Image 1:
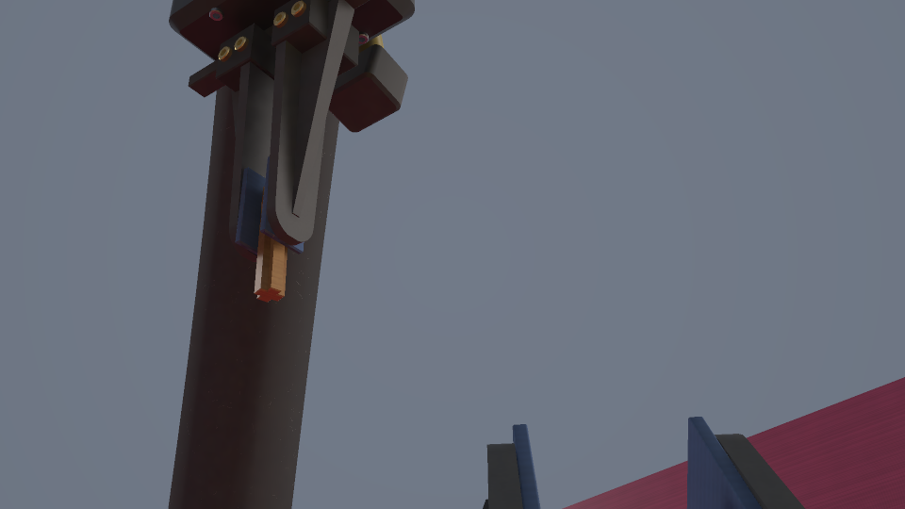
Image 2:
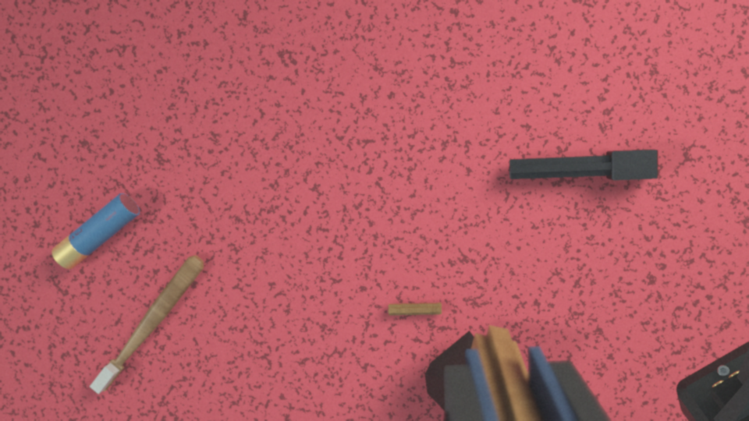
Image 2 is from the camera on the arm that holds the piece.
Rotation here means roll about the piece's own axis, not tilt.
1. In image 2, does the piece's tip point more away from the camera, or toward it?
away
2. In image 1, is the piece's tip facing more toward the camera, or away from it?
toward
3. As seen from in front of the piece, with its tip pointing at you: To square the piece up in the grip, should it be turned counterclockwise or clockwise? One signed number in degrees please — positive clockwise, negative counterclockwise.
15
